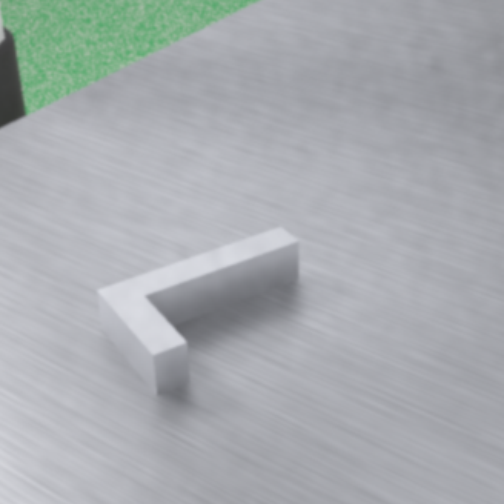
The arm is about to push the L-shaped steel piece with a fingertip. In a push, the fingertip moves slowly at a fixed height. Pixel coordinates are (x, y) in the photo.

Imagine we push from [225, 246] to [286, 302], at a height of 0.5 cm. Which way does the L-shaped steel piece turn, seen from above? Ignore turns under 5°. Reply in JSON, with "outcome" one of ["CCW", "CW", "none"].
{"outcome": "CW"}
